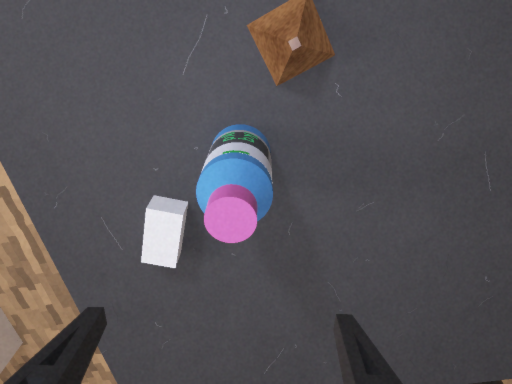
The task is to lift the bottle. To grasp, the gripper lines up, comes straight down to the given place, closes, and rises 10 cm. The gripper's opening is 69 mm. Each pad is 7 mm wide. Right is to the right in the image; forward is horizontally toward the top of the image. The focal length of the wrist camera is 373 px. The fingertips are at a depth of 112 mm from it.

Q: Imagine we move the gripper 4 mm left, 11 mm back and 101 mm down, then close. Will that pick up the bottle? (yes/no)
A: yes
